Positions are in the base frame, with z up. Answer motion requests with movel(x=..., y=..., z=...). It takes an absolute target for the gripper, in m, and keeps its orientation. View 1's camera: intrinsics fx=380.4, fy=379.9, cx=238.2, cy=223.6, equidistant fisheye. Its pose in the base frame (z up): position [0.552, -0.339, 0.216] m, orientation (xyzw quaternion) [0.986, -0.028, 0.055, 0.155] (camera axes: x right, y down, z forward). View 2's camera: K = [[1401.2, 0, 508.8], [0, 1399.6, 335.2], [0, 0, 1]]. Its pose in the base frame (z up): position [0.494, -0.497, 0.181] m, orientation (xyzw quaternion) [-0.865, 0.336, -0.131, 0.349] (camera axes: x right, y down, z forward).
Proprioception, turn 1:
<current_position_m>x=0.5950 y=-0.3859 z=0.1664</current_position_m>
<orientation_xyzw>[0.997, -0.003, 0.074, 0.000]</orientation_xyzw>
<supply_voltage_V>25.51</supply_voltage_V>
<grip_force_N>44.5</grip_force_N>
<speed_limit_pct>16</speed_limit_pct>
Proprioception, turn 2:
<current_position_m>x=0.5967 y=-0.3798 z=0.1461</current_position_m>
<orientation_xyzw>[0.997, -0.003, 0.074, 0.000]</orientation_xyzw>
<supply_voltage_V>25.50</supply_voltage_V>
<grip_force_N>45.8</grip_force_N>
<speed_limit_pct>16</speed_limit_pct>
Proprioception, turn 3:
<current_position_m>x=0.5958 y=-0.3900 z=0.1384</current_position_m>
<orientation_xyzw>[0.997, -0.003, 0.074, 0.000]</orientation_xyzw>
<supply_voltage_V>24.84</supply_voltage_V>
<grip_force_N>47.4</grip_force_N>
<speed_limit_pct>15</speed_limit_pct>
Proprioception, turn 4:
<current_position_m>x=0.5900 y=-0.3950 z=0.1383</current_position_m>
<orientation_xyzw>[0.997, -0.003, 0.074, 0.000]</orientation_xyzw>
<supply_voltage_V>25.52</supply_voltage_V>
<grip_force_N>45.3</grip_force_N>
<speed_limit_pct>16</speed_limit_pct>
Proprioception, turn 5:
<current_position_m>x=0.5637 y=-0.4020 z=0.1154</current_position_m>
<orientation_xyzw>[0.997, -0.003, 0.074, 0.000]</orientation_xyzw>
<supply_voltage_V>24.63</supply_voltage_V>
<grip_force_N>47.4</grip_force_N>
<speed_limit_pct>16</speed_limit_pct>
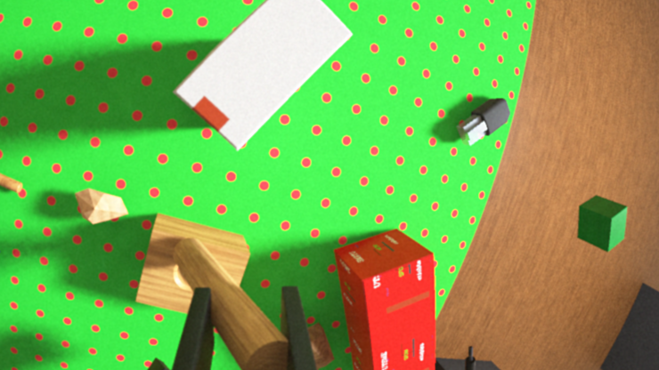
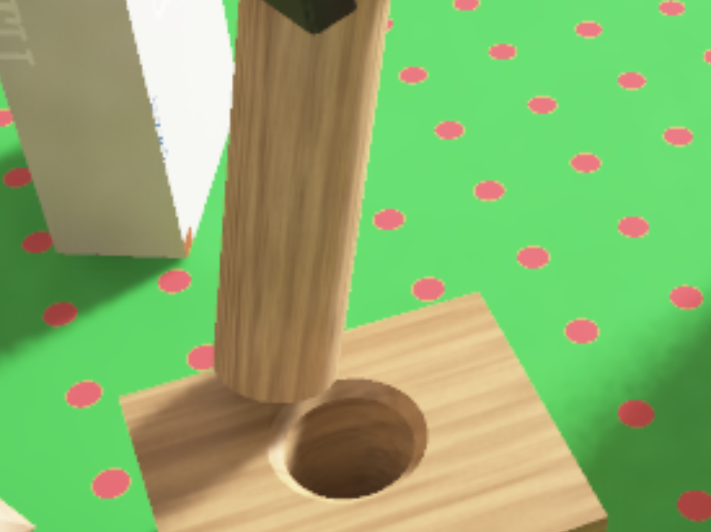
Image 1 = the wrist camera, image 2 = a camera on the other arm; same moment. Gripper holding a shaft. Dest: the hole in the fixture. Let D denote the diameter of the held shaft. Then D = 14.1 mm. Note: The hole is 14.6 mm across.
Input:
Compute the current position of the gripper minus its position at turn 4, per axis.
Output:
x=-0.0263 y=-0.0070 z=-0.0229
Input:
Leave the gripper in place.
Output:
movel(x=0.5637, y=-0.4020, z=0.1154)
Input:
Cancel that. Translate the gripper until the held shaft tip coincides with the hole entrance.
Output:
movel(x=0.5645, y=-0.4135, z=0.1118)
